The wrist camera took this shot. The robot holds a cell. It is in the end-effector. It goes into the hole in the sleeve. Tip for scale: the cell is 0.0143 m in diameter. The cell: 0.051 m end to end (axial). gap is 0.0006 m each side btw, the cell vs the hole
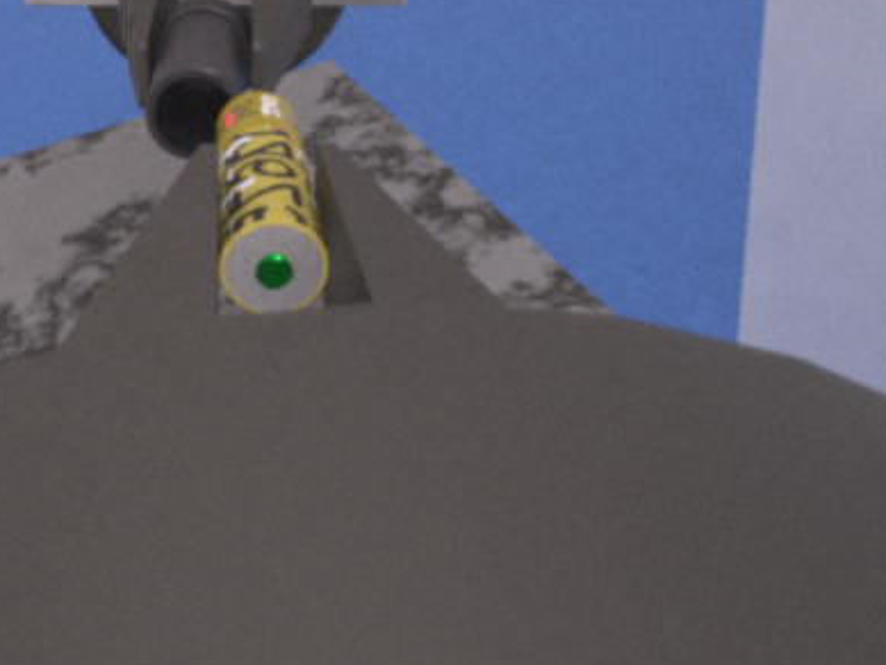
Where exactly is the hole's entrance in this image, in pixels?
(194, 115)

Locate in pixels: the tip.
(257, 129)

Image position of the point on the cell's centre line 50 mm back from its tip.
(274, 269)

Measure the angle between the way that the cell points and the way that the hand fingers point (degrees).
0.4°

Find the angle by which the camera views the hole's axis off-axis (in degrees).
22.5°

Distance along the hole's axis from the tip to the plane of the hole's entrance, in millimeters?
11 mm

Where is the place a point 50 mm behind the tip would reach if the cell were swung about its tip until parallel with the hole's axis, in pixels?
(260, 279)

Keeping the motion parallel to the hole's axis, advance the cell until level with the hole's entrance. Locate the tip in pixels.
(256, 106)

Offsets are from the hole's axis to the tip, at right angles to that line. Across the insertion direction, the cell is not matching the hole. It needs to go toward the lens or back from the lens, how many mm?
Back from the lens, 3 mm.

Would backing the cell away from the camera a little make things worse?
No

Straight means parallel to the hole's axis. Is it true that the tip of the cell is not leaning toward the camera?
Yes

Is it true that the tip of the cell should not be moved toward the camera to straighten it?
No

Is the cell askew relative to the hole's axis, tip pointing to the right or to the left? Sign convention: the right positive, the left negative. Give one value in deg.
-1.9

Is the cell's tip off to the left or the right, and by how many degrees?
The left, 1.9°
